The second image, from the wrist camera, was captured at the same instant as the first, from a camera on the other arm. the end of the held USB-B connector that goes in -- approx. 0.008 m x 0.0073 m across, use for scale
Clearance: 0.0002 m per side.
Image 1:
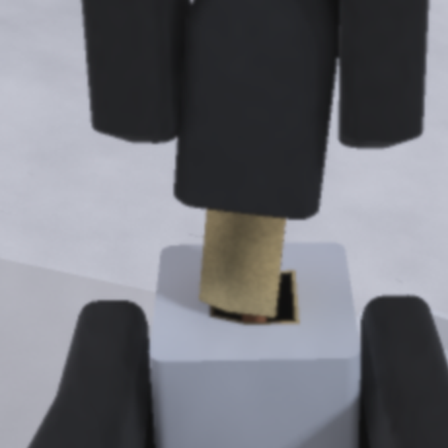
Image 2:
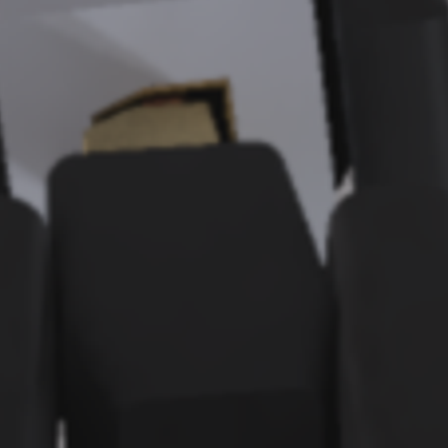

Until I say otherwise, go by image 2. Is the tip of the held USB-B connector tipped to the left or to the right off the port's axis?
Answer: Left
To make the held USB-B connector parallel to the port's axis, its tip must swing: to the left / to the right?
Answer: Right
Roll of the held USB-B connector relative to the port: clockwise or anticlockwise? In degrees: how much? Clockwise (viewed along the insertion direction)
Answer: 6° clockwise
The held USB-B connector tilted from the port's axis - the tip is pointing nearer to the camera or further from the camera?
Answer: Further
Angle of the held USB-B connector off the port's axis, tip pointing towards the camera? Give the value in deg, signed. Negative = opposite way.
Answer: -2
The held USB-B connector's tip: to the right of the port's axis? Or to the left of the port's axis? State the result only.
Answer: Left
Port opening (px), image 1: (253, 297)
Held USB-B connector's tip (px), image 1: (239, 291)
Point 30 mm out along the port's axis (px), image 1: (247, 4)
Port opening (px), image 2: (168, 156)
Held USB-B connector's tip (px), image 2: (146, 168)
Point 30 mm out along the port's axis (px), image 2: (171, 435)
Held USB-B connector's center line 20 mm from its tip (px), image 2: (184, 332)
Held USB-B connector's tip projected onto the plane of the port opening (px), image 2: (146, 162)
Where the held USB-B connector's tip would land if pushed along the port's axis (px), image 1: (239, 298)
